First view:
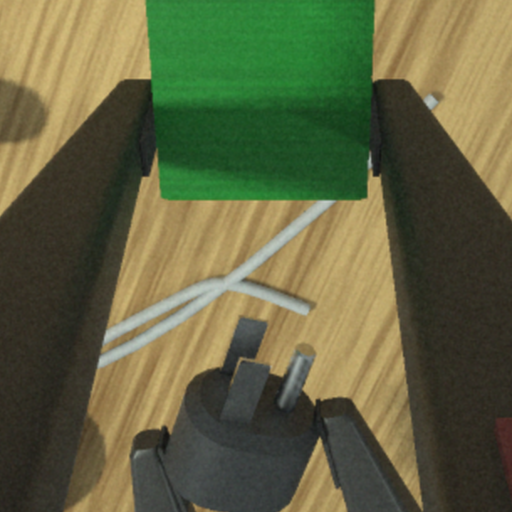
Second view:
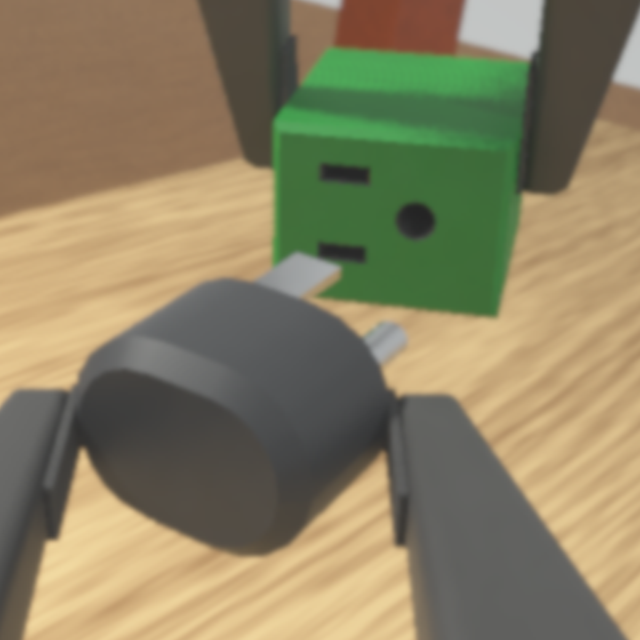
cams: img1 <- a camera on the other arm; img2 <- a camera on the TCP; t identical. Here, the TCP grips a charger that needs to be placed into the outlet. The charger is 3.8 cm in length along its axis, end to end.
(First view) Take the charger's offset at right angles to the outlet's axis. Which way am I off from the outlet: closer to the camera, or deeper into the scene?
Closer to the camera.

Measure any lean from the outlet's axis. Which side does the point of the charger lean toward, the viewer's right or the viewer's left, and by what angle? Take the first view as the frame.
The viewer's right, 18°

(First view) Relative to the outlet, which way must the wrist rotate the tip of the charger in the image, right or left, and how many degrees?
Left, 18 degrees

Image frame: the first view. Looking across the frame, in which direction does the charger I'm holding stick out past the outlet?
To the right.

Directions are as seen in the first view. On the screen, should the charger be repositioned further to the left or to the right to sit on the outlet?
It should be repositioned further to the left.
